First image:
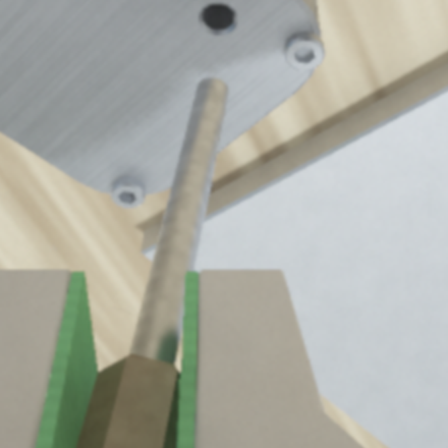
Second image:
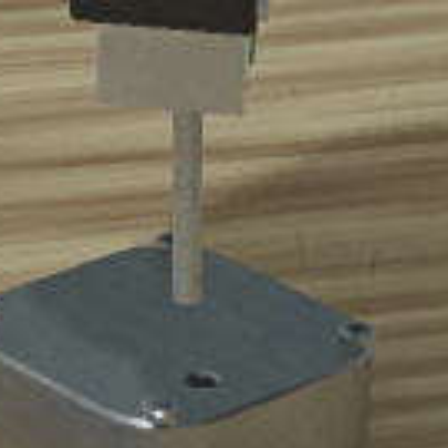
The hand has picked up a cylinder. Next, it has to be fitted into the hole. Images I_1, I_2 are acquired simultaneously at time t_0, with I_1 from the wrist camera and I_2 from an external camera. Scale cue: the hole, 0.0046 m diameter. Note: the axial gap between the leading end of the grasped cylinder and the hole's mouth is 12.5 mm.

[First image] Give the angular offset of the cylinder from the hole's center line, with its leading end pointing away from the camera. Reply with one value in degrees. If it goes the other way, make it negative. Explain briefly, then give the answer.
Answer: If it were straight, the cylinder would be seen about 40° from end-on
It's seen about 43° from end-on
Its back end leans 43 - 40 = 3° away from the camera, so its leading end points towards the camera
Final answer: -3
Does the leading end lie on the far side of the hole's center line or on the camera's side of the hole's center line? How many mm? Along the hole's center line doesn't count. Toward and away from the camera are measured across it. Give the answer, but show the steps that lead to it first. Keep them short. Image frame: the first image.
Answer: The first image: leading end at (212, 89), hole at (218, 19)
The second image: leading end at (187, 299), hole at (200, 379)
Let g be the gap along the axis, d the offset away from the first image's camera, and s the offset to the right in the first image
s ≈ 0.2 mm
In the first image it looks 9.0 mm out along the axis: 0.57 g + 0.82 d = 9.0
In the second image it looks 11.3 mm out along the axis: 0.9 g + 0.07 d - 0.44 s = 11.3
Solving: g = 12.5 mm, d = 2.3 mm
Final answer: Far side, 2.3 mm
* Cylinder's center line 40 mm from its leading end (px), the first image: (136, 429)
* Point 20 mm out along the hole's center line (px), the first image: (208, 117)
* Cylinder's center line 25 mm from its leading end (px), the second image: (188, 127)
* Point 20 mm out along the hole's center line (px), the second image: (204, 251)
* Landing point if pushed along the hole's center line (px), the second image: (185, 378)
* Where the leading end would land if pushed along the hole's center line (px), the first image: (218, 32)
